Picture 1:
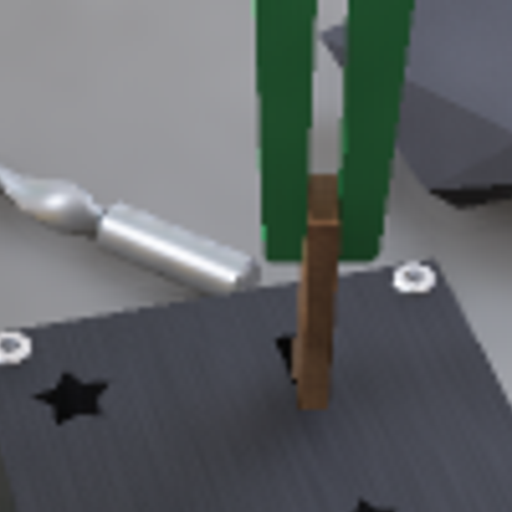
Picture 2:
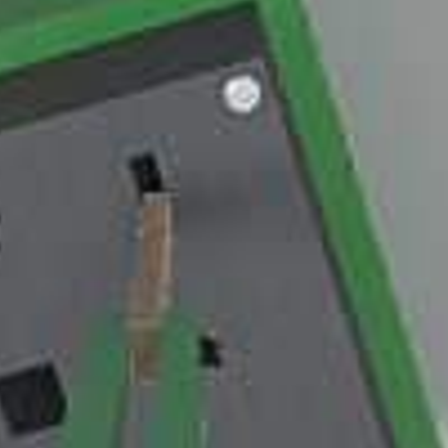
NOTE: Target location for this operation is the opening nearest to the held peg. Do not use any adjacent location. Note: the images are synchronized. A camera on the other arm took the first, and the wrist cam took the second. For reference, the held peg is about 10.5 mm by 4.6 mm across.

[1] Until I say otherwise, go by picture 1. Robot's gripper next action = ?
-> Tilt the held peg's rear end 5 degrees away from the camera, pivoting on its leading end. Turn it 14 degrees counterclockwise, as seen from its rear end. Move the held peg 2.0 mm left and 6.6 mm away from the camera. Then push it straight in.

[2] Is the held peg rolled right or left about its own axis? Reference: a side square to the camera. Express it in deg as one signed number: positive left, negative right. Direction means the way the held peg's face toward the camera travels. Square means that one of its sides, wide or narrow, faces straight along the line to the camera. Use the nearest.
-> -6
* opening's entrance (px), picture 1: (299, 358)
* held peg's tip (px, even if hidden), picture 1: (311, 385)
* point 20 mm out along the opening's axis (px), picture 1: (303, 257)
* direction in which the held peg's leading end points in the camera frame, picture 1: [-0.06, 0.66, 0.75]
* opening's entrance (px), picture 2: (148, 182)
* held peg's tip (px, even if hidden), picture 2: (158, 217)
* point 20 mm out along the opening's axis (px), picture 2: (140, 233)
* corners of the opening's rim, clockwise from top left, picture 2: (127, 159), (152, 152), (169, 204), (144, 212)
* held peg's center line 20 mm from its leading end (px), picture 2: (152, 281)
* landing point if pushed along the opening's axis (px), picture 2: (158, 215)
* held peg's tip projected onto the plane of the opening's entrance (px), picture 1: (311, 388)

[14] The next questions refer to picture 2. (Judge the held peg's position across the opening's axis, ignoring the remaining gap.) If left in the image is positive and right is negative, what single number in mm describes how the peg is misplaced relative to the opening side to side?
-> -2.7 mm

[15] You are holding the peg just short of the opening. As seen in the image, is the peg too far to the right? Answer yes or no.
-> Yes

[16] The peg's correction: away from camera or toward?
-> Toward the camera.

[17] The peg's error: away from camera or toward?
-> Away from the camera.
